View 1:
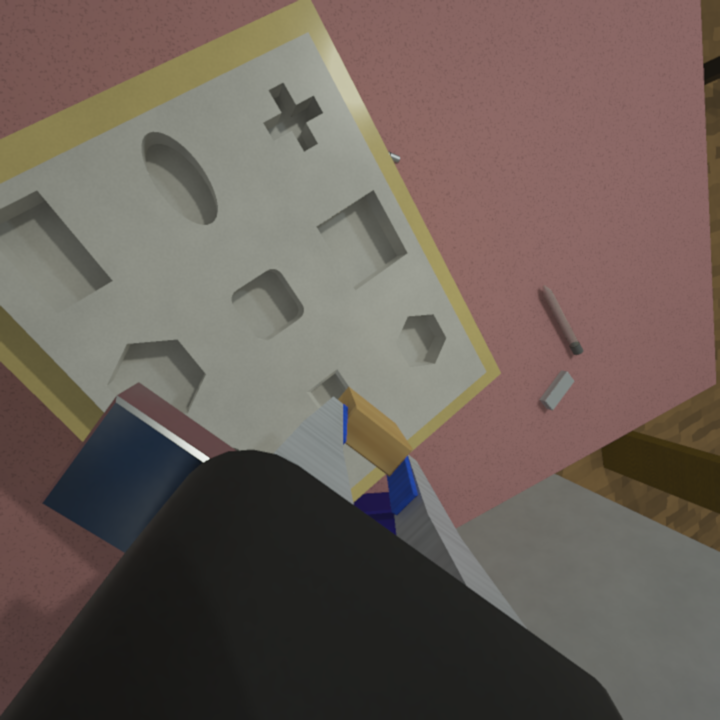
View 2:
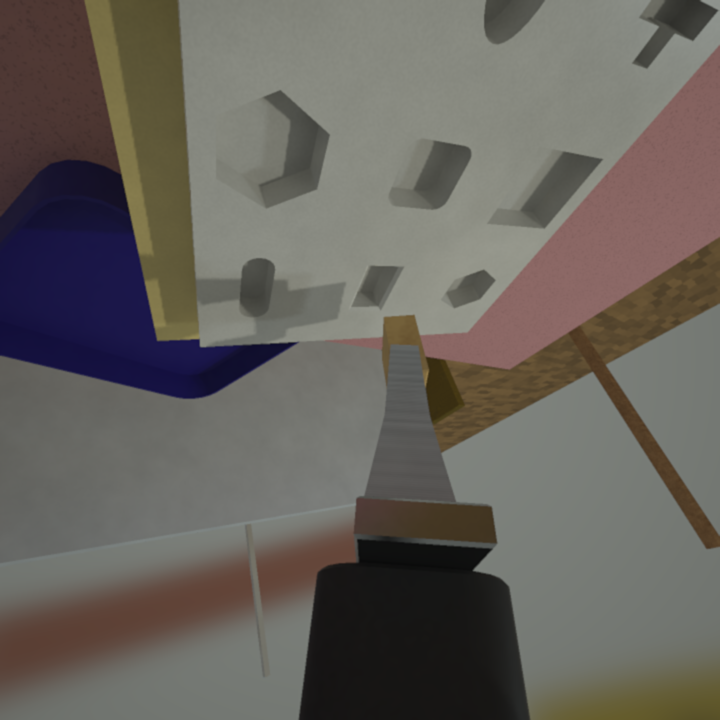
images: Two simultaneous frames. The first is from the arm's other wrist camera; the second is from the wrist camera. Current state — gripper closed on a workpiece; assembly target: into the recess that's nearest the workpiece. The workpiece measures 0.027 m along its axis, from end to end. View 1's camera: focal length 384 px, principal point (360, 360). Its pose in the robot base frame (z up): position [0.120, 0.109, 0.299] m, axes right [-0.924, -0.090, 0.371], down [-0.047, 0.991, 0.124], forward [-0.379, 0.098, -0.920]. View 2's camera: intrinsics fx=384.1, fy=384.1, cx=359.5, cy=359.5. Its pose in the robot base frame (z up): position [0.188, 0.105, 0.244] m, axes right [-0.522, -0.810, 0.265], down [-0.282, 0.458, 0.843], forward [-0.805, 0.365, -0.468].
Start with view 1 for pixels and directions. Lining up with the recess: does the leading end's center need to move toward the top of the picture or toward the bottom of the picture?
Down

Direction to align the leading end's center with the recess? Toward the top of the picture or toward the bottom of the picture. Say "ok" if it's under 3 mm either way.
ok

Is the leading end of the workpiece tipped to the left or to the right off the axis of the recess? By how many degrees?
Right, 15°

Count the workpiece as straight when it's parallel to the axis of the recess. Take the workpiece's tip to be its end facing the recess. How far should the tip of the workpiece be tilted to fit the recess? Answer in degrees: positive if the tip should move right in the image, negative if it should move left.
-15°

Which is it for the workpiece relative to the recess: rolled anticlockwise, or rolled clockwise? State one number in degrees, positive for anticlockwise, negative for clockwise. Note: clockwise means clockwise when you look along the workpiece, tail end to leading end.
17
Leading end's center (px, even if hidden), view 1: (362, 416)
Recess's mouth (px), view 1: (339, 405)
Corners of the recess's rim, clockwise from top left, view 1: (311, 392), (336, 373), (366, 417), (343, 436)
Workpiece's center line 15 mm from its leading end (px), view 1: (368, 429)
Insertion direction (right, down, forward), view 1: [-0.37, -0.12, 0.92]
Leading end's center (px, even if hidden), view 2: (396, 336)
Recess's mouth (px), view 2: (374, 290)
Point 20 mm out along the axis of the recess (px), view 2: (389, 329)
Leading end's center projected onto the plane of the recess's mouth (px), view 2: (378, 288)
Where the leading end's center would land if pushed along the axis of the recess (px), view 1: (341, 401)
